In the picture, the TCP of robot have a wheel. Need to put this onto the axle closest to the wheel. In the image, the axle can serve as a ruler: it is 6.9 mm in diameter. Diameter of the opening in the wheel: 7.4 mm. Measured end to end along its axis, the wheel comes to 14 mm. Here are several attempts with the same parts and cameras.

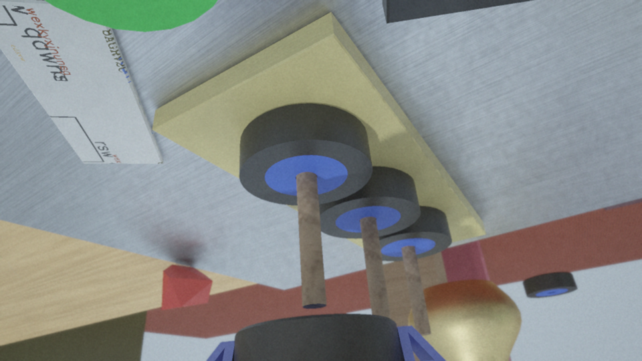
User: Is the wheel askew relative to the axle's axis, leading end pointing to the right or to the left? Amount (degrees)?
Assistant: 0°

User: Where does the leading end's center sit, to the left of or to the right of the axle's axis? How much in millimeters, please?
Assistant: 0.0 mm

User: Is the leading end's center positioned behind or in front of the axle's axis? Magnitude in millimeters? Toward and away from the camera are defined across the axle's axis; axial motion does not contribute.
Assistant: 0.0 mm

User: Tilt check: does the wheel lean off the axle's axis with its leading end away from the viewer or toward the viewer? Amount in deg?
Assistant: 0°

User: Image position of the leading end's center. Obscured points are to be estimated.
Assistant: (316, 329)

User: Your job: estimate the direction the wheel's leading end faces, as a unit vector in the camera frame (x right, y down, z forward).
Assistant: [-0.07, -0.88, 0.48]

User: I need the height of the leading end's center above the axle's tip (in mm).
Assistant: 6.2

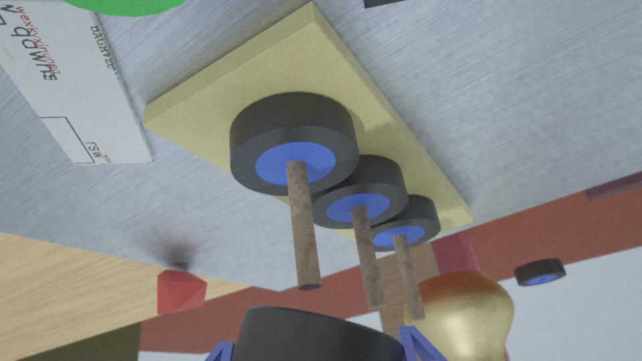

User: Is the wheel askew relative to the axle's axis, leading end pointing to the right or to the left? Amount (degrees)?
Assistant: 20° right

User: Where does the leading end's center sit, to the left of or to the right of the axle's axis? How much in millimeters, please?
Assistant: 2.3 mm right

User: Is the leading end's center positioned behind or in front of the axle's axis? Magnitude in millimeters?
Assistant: 0.3 mm in front

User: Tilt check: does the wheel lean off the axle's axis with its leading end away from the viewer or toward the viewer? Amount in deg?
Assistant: 1° toward

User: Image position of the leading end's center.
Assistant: (323, 328)

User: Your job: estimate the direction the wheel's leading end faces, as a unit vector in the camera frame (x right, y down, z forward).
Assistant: [0.21, -0.86, 0.47]

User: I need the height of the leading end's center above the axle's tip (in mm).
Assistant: 12.2

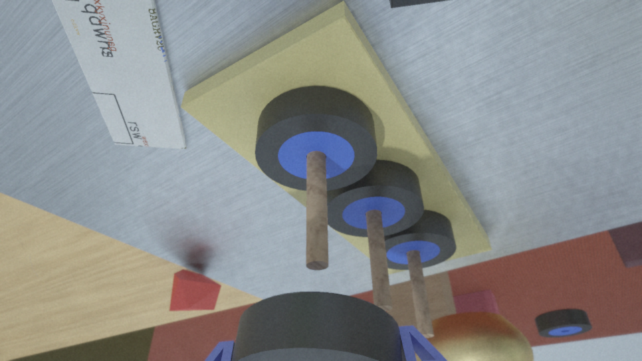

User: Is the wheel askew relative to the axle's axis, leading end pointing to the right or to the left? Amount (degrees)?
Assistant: 4° right

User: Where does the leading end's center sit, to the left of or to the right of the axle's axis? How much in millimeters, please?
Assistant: 0.3 mm right

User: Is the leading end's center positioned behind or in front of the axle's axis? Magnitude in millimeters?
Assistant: 1.2 mm behind

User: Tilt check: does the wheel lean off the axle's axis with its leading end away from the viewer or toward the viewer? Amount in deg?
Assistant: 8° away

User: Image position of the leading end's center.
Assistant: (319, 329)

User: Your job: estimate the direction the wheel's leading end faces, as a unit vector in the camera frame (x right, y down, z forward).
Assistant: [0.05, -0.72, 0.69]

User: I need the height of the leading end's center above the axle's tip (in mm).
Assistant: 18.4
